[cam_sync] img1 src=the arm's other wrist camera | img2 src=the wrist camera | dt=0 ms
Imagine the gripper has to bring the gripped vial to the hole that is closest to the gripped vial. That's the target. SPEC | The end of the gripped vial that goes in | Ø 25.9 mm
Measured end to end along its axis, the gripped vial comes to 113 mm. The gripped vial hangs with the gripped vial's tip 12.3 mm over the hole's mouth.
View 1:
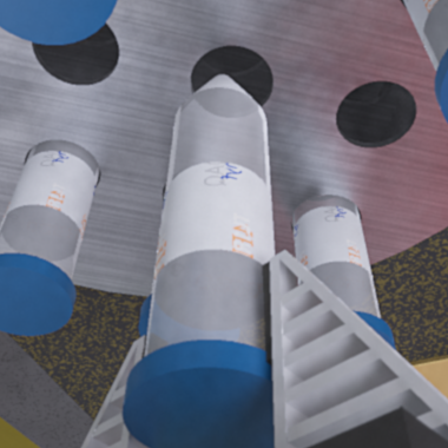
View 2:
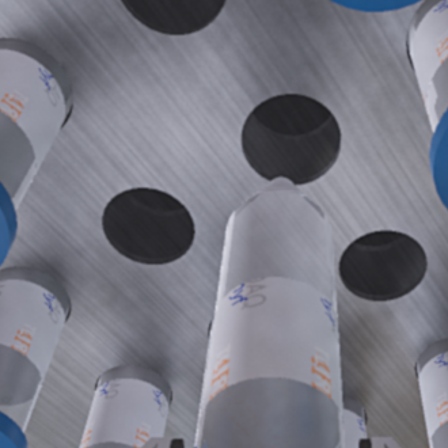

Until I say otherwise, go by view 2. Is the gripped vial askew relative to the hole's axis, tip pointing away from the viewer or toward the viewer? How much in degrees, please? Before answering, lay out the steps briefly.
If it were straight, the gripped vial would be seen about 31° from end-on
It's seen about 31° from end-on
Its tail end leans 31 - 31 = 0°
Answer: 0°
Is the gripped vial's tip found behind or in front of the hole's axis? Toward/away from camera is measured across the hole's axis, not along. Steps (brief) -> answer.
View 2: tip at (281,187), hole at (291,141)
View 1: tip at (222,83), hole at (231,83)
Let g be the gap along the axis, d the offset away from view 2's camera, and s the offset to the right in view 2
s ≈ -2.4 mm
In view 2 it looks 12.1 mm out along the axis: 0.46 g + 0.89 d + 0.01 s = 12.1
In view 1 it looks 0.3 mm out along the axis: 0.51 g - 0.65 d + 0.56 s = 0.3
Solving: g = 12.4 mm, d = 7.2 mm
Answer: behind
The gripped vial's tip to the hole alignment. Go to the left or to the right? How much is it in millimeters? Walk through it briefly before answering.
Tip at (281,187), hole at (291,141)
Gap along the axis ≈ 12.3 mm
Pushed straight in, it lands at (282,165)
Its miss has a component of 8.5 px to the left
Scale that way ≈ 3.61 px/mm
Offset = 8.5 / 3.61 = 2.4 mm
Answer: right, 2.4 mm
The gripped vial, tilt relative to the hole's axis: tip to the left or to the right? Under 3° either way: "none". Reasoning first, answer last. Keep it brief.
Tip at (281,187)
50 mm back along its center line: (276,307)
If it were straight, that would be at (276,307)
The difference has a component of 0.0 px to the left
At about 4.62 px/mm, that's 0.0 / 4.62 = 0.0 mm
Its tail end leans asin(0.0 / 50) = 0° that way
Answer: none
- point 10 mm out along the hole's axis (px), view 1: (231,99)
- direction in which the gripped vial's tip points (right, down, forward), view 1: [0.00, -0.65, 0.76]
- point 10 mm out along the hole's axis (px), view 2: (290,159)
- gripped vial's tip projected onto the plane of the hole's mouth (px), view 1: (222,64)
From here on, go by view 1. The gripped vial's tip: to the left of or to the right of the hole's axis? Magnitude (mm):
left, 3.1 mm
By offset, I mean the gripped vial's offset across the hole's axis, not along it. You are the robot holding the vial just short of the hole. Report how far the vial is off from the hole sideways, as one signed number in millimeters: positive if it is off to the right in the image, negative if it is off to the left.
-3.1 mm
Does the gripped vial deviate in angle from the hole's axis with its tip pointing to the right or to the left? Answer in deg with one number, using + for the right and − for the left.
0
